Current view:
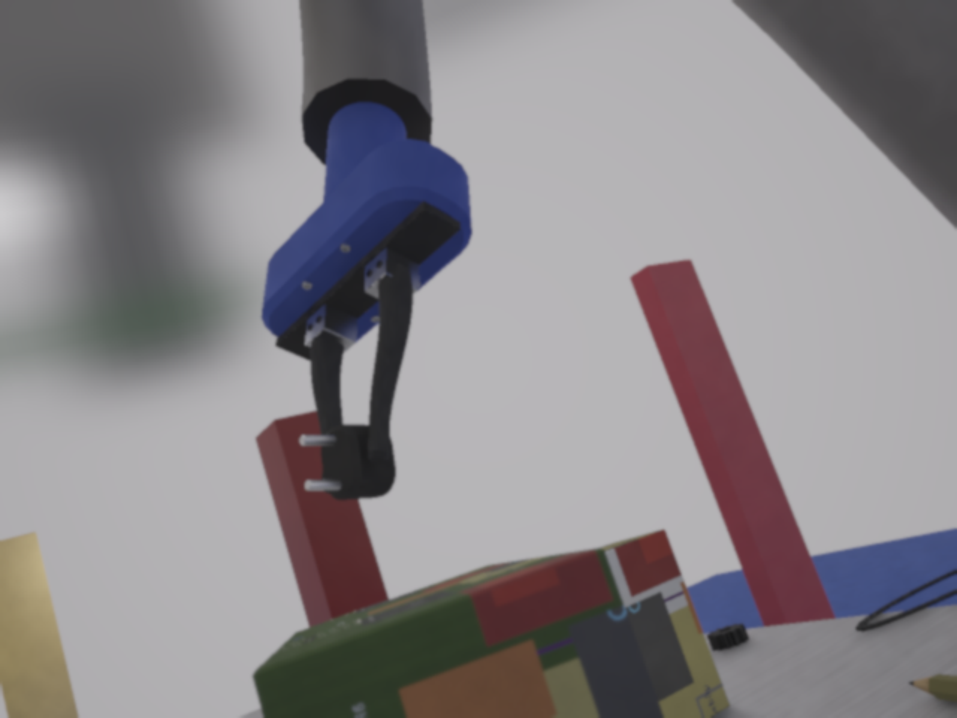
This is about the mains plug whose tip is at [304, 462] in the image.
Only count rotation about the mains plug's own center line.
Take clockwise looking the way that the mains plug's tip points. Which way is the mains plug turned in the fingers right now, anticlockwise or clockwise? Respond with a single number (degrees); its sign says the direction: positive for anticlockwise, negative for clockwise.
13
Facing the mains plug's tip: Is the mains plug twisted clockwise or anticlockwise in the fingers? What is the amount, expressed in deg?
Clockwise, 13 deg
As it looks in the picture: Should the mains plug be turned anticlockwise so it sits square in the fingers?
Yes
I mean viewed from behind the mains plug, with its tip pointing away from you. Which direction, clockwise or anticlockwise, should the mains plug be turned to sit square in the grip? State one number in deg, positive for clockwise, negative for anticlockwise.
13
